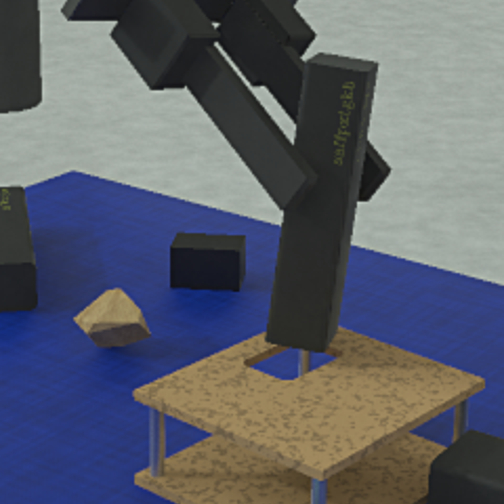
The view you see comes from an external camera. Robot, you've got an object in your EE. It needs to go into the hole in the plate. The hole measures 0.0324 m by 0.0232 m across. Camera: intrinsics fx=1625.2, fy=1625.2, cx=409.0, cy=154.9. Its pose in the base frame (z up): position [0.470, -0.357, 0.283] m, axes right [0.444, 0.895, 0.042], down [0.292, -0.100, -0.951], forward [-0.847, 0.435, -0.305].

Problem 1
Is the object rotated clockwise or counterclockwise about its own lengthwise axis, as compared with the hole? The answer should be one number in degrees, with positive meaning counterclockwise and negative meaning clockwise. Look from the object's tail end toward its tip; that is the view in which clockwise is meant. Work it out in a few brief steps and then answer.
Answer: Across its tip, its midline runs from (272, 330) to (331, 341)
Matched to the hole, that would run from (278, 327) to (324, 345)
So it's rolled about 30° counterclockwise
=> 30

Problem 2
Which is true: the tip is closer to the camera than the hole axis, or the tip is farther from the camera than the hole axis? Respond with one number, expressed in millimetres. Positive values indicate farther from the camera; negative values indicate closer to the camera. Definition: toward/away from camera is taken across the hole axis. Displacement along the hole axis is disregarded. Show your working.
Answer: Tip at (301, 336), hole at (293, 358)
Gap along the axis ≈ 4.3 mm
Pushed straight in, it lands at (301, 347)
Its miss has a component of 11.0 px farther from the camera
Scale that way ≈ 1.18 px/mm
Offset = 11.0 / 1.18 = 9.3 mm
=> 9.3

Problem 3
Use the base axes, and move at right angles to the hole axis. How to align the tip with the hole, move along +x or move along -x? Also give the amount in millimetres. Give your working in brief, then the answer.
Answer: Move right ≈ -2.6 mm, along [0.39, 0.92, 0.00]
Move farther from the camera ≈ -9.3 mm, along [-0.92, 0.39, 0.00]
x: -2.6 × 0.39 + -9.3 × -0.92 = 7.5 mm
=> 7.5 mm +x

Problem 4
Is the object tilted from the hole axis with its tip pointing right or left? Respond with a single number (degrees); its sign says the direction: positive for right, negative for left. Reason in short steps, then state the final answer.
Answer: Tip at (301, 336)
50 mm back along its center line: (321, 202)
If it were straight, that would be at (304, 205)
The difference has a component of 17.2 px right
At about 2.83 px/mm, that's 17.2 / 2.83 = 6.1 mm
Its tail end leans asin(6.1 / 50) = 7° that way, so its tip points left
=> -7

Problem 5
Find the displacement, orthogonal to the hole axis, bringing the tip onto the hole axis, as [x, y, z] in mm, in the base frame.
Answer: [7.6, -6.1, 0.0]

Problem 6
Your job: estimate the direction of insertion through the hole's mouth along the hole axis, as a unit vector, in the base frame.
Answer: [0.00, 0.00, -1.00]

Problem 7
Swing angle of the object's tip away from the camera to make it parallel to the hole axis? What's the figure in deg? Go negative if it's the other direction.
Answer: 7

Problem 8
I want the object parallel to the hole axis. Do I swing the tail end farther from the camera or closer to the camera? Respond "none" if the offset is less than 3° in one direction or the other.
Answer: Closer

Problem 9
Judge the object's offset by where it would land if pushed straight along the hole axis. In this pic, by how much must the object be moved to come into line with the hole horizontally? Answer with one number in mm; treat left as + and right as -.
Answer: +2.6 mm

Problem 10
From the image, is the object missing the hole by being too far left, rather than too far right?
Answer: No

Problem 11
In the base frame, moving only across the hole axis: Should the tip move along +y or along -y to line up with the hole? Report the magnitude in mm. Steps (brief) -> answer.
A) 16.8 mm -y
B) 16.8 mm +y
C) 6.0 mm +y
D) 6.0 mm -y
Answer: Move right ≈ -2.6 mm, along [0.39, 0.92, 0.00]
Move farther from the camera ≈ -9.3 mm, along [-0.92, 0.39, 0.00]
y: -2.6 × 0.92 + -9.3 × 0.39 = -6.0 mm
=> D

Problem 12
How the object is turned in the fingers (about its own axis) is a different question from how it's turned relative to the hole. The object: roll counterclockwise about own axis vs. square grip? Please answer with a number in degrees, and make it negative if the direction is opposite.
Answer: 30
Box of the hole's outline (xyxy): [238, 335, 347, 382]
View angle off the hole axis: 65°
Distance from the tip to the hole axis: 9.7 mm
